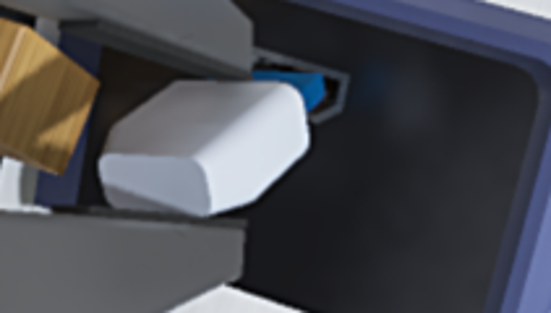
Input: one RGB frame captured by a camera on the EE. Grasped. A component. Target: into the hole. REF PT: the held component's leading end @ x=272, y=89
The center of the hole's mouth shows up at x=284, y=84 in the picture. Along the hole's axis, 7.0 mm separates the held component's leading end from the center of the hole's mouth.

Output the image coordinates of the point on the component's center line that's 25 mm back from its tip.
x=170, y=172
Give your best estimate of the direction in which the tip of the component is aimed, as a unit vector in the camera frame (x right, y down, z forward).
[0.37, -0.47, 0.80]
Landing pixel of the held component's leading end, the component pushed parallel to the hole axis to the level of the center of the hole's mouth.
x=295, y=84
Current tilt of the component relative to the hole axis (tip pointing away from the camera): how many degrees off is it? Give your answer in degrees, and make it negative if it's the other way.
-7
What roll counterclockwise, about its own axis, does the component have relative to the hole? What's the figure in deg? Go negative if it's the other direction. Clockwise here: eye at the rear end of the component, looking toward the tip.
15
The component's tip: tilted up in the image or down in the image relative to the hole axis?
Up
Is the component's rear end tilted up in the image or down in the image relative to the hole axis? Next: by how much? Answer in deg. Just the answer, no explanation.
Down, 15 degrees
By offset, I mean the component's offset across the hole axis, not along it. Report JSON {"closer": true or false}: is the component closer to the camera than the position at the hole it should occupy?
{"closer": true}
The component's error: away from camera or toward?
Toward the camera.
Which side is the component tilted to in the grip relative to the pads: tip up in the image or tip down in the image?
Up
